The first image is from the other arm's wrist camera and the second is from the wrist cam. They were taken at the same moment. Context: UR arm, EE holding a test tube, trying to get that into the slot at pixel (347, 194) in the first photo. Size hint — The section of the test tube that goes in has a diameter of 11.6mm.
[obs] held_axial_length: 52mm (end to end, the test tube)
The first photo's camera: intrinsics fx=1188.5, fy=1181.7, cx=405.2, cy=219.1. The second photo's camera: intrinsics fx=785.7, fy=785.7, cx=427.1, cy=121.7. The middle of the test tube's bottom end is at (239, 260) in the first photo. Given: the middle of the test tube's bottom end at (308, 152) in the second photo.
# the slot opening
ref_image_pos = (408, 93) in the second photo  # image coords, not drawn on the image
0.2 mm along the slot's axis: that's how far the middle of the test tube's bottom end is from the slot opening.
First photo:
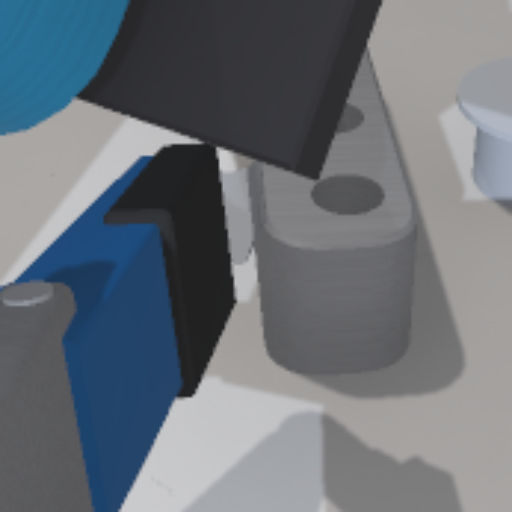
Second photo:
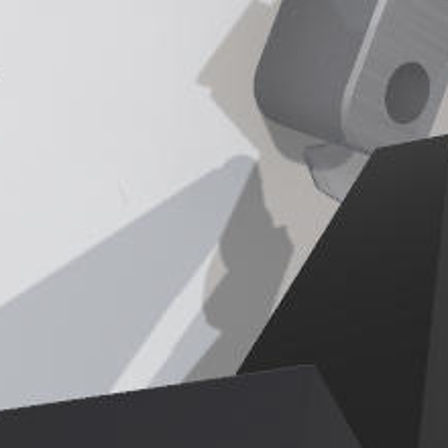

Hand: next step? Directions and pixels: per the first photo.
Tilt the test tube's tail end 3° right and 5° to the far side, pivoting on its tip. Shift the test tube 21.1 mm right and 22.5 mm to the far side. Then push it straight in.
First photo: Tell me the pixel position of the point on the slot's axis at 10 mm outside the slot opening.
(348, 152)
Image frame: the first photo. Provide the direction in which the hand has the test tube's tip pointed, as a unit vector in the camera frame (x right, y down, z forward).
[-0.01, 0.76, 0.65]
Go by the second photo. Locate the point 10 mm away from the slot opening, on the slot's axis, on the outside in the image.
(439, 101)
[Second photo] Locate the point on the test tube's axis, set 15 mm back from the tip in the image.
(350, 174)
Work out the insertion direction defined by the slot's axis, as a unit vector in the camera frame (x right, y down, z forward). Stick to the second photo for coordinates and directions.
[-0.73, -0.21, 0.65]
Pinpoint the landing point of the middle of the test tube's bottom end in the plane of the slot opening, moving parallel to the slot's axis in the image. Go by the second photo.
(307, 151)
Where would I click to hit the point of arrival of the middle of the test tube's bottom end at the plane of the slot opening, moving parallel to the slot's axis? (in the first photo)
(239, 261)
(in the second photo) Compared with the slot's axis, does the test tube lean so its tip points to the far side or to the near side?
far side
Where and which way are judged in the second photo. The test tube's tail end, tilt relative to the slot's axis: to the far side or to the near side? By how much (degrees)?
near side, 4°
